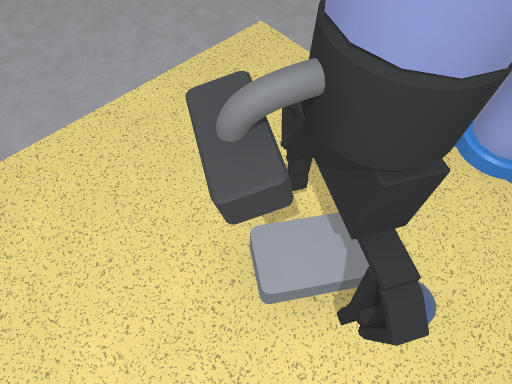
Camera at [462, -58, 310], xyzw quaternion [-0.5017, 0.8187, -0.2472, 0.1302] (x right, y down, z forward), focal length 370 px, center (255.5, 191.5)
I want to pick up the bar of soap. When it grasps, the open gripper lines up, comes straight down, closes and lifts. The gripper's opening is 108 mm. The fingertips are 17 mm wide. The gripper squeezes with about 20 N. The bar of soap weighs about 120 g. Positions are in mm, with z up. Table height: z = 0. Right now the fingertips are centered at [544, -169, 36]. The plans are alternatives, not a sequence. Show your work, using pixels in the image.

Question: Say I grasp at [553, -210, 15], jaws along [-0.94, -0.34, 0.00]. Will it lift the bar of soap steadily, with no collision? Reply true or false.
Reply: Open fingertips: [301, 192] and [400, 266]
Their height above the table: 15 mm
Way in: clear.
The fingers overlap it by 13 mm from their tips.
They meet a corner or a slope.
That's too steep for friction to hold.
Answer: false

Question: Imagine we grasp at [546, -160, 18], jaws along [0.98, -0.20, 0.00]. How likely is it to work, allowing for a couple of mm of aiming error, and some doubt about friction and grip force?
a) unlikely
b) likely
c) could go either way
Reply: Open fingertips: [284, 202] and [329, 319]
Their height above the table: 18 mm
Way in: clear.
The fingers overlap it by 10 mm from their tips.
Width at the pads: 61 mm
Once gripped, the pads press on it about 5° from head-on.
Weight: about 120 g
Center of mass: [308, 256], 4 mm horizontally from the middle of where it's gripped
The pads can hold that.
Answer: b
